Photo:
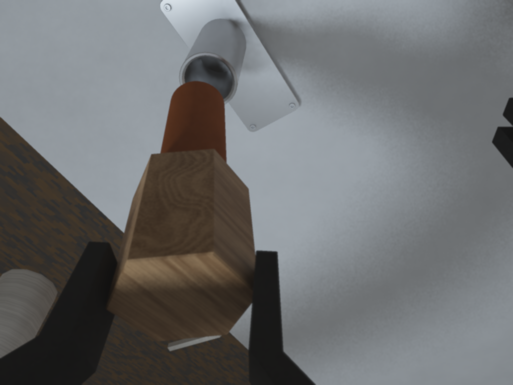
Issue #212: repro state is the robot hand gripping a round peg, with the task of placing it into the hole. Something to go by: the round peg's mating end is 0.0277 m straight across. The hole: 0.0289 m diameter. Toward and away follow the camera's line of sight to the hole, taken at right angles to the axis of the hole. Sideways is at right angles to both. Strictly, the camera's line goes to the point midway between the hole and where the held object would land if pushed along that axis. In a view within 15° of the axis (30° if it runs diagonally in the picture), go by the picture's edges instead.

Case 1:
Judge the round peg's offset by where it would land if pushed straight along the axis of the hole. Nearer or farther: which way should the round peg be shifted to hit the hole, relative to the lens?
Farther
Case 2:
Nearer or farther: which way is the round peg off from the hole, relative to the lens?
Nearer
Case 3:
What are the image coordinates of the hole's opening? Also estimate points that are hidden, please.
(208, 81)
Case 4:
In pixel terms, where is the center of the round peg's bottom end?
(197, 104)
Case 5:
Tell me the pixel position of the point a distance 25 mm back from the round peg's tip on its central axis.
(195, 129)
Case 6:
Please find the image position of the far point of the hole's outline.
(200, 101)
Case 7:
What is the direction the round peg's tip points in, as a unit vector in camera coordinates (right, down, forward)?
[-0.08, -0.63, 0.78]
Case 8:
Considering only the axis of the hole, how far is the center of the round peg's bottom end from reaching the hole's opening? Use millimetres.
36 mm
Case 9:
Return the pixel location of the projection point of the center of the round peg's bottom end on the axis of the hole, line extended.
(197, 109)
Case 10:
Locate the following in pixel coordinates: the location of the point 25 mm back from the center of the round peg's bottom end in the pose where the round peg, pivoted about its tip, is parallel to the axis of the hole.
(188, 129)
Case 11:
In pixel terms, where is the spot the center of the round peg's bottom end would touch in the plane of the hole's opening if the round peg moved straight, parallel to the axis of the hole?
(208, 77)
